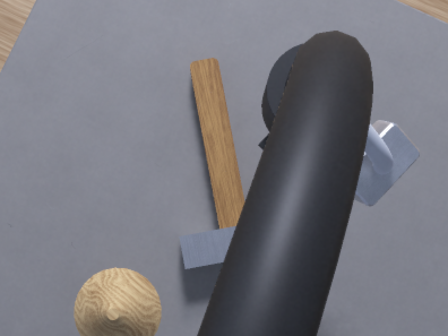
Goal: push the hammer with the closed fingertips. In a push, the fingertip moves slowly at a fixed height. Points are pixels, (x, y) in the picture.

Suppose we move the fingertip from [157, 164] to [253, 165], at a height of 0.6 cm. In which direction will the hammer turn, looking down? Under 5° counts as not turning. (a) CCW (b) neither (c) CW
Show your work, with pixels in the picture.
In the picture, it goes mostly right.
The center of mass is at [231, 235].
The push's line passes above the center of mass.
Pushing right, above the center of mass, turns it clockwise.
Answer: c
